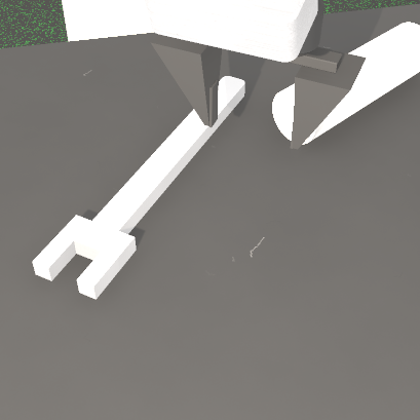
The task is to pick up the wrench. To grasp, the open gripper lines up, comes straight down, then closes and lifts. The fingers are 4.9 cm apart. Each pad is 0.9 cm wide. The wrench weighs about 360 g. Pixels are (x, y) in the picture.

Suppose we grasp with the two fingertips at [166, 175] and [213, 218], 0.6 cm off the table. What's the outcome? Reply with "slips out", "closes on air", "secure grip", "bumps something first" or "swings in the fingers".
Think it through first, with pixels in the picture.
Way in: a finger hits the wrench at [159, 172].
Answer: bumps something first
